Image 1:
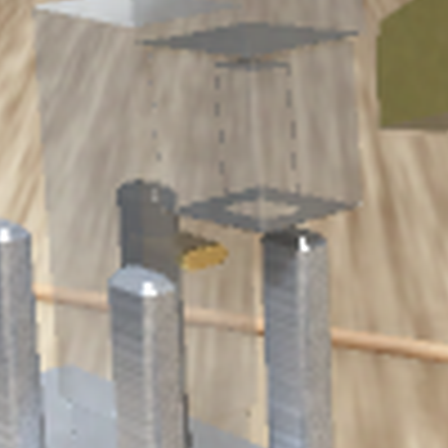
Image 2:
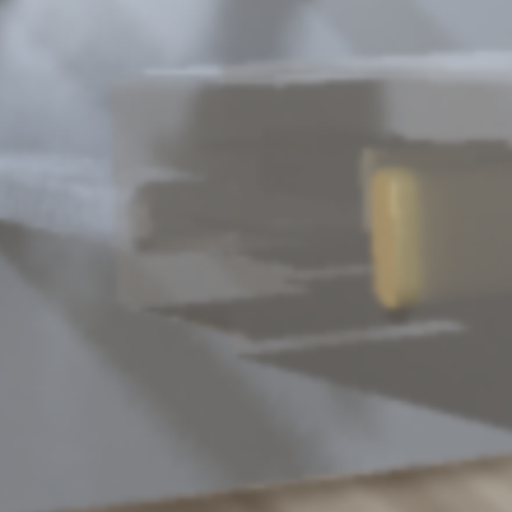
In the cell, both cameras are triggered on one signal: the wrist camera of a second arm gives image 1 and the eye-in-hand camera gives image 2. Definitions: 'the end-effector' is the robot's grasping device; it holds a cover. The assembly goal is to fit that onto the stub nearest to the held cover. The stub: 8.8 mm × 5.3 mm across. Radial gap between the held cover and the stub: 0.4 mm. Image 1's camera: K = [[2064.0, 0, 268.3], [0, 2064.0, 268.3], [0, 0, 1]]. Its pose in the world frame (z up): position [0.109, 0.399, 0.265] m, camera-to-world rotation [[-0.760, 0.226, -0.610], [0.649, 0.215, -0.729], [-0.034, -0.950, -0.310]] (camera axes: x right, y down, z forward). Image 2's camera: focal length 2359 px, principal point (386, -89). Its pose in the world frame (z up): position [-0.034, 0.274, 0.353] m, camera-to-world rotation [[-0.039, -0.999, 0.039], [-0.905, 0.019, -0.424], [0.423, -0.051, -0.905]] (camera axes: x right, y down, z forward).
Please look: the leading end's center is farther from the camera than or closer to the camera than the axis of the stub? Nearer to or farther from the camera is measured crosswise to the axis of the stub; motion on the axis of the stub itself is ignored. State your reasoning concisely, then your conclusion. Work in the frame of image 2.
Image 2: leading end at (241, 181), stub at (191, 216)
Image 1: leading end at (261, 208), stub at (293, 230)
Let g be the gap along the axis, d the offset away from image 2's camera, and s the offset downward in image 2
s ≈ -3.1 mm
In image 2 it looks 3.1 mm out along the axis: 0.35 g + 0.94 d + 0.02 s = 3.1
In image 1 it looks 2.8 mm out along the axis: 0.96 g + 0.26 d + 0.14 s = 2.8
Solving: g = 2.7 mm, d = 2.3 mm
Final answer: Farther
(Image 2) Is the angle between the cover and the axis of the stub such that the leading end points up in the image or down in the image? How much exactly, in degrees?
Down, 1°
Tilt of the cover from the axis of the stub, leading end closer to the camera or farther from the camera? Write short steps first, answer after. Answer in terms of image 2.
Leading end at (241, 181)
30 mm back along its center line: (447, 205)
If it were straight, that would be at (421, 206)
The difference has a component of 26.3 px farther from the camera
At about 14.62 px/mm, that's 26.3 / 14.62 = 1.8 mm
Its rear end leans asin(1.8 / 30) = 3° that way, so its leading end points closer to the camera
Final answer: Closer
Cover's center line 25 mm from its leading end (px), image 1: (246, 6)
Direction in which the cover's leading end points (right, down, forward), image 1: [0.07, 0.96, 0.26]
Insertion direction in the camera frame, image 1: [0.03, 0.95, 0.31]
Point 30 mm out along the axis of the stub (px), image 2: (360, 248)
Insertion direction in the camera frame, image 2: [-0.42, 0.05, 0.90]
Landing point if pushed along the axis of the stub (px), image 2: (227, 179)
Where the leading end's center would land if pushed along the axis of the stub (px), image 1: (262, 229)
